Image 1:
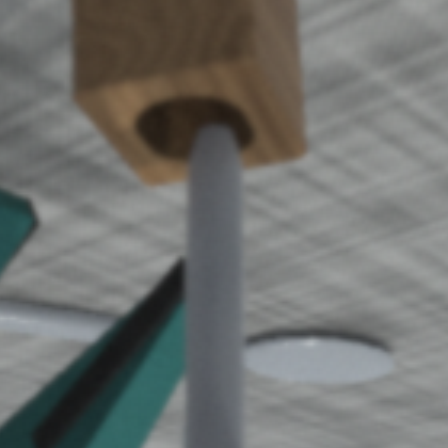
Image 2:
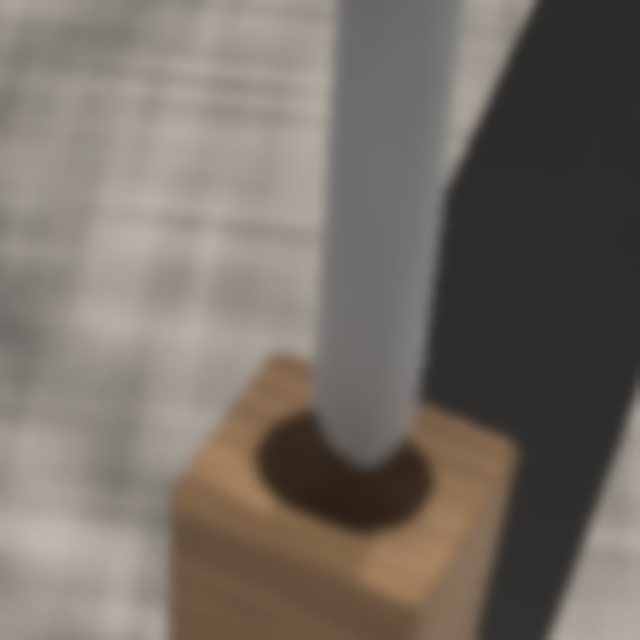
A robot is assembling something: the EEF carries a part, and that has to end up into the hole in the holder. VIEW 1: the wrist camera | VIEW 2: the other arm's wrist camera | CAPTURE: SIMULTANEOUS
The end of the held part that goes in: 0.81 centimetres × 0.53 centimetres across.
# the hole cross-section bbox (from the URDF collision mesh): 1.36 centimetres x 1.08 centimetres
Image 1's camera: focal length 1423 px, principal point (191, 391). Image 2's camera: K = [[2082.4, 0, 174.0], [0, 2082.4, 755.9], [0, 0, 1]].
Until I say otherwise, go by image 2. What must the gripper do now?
Roll the part 17° counterclockwise, as seen from its tail end. Then push it straight in.
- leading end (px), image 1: (215, 137)
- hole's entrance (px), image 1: (195, 130)
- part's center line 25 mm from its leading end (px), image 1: (215, 386)
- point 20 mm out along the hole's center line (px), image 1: (203, 325)
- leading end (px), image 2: (358, 442)
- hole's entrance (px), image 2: (344, 469)
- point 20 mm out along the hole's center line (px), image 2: (370, 264)
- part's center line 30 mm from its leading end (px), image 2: (388, 118)
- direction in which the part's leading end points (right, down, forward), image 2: [0.01, 0.53, 0.85]
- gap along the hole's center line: 0.11 cm
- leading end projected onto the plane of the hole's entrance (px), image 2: (356, 452)
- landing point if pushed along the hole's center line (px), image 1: (214, 127)
